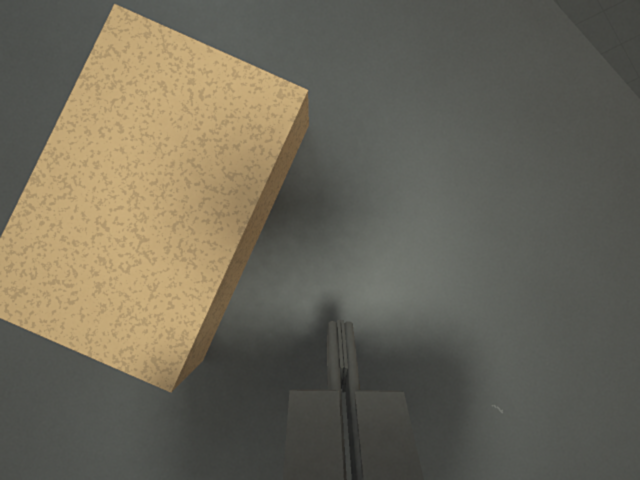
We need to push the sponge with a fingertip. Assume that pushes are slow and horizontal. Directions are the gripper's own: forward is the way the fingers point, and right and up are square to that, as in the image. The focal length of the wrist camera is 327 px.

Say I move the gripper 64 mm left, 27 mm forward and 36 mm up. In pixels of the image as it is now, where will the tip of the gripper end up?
(157, 198)

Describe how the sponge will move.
It slides along with almost no turn.
